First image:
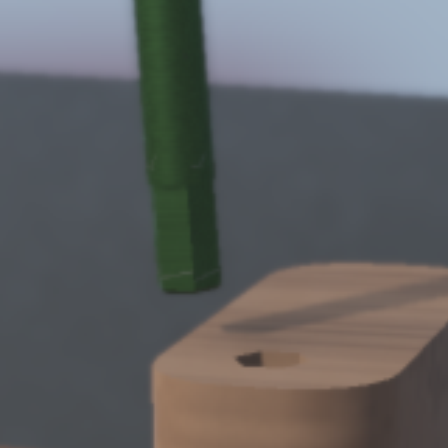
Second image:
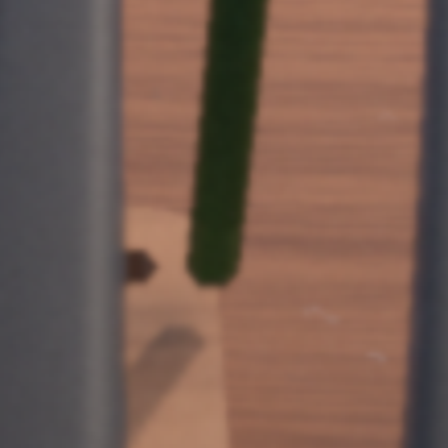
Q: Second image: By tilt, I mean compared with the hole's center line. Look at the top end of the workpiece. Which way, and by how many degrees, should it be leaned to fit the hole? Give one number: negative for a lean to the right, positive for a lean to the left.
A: +3°
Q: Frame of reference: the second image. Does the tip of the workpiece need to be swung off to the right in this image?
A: Yes.
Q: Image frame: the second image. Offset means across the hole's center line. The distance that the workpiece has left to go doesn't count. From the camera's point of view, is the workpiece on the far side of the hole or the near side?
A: The near side
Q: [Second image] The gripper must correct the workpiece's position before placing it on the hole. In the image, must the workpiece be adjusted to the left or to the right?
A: To the left
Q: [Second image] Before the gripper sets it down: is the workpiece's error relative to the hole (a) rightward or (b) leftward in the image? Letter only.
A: a
